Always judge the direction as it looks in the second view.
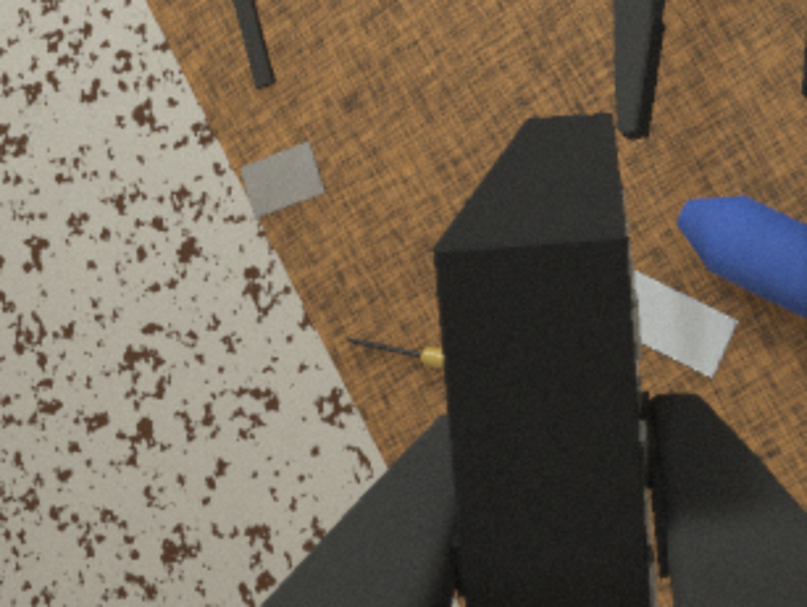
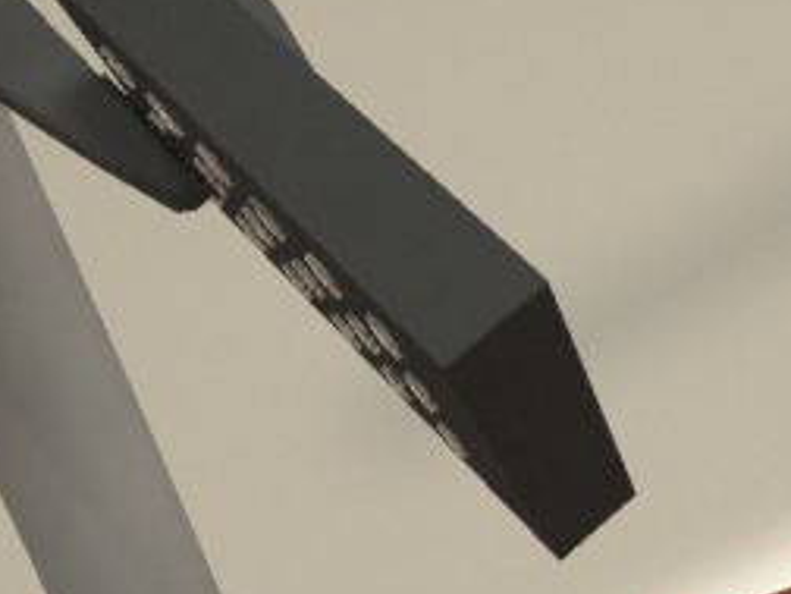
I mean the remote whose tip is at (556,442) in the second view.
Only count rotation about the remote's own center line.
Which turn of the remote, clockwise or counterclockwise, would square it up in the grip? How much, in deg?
0 degrees
